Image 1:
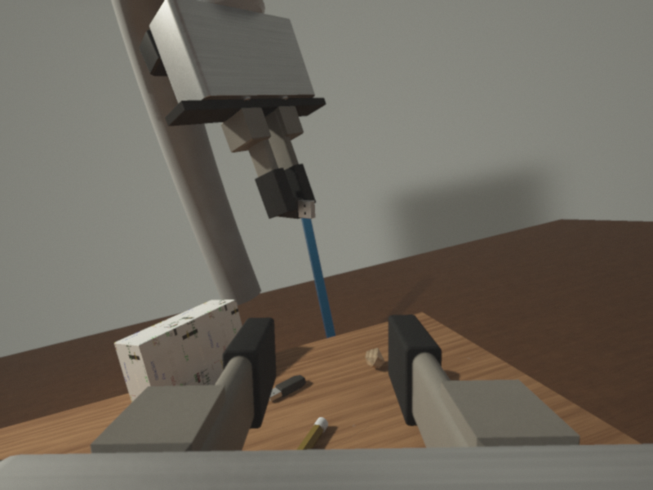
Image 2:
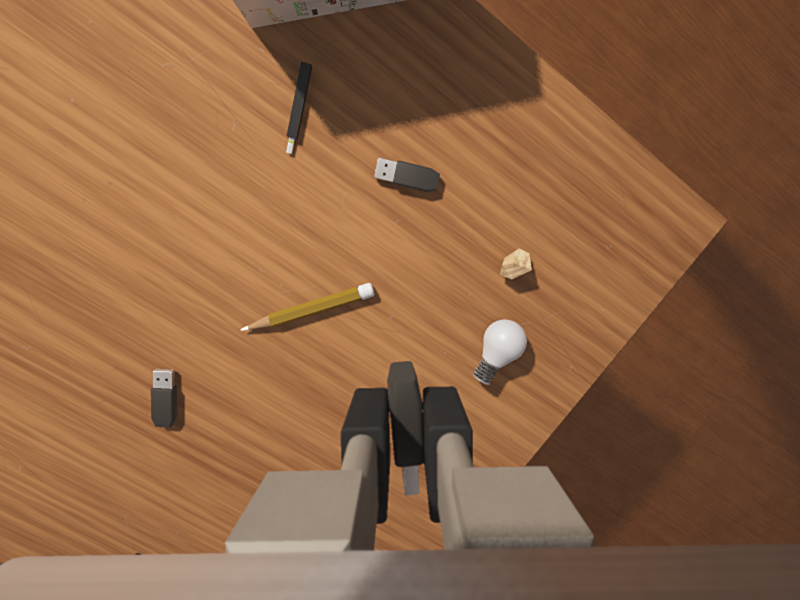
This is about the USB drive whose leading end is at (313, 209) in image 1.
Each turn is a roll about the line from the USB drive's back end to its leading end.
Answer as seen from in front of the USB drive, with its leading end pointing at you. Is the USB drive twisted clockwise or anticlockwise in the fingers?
Clockwise
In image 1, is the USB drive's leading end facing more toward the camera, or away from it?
Toward
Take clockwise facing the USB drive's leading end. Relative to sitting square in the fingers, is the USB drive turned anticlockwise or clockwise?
Clockwise
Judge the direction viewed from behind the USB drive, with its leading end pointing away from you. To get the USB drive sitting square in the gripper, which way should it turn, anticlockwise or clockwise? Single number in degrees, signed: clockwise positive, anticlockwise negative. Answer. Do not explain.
5
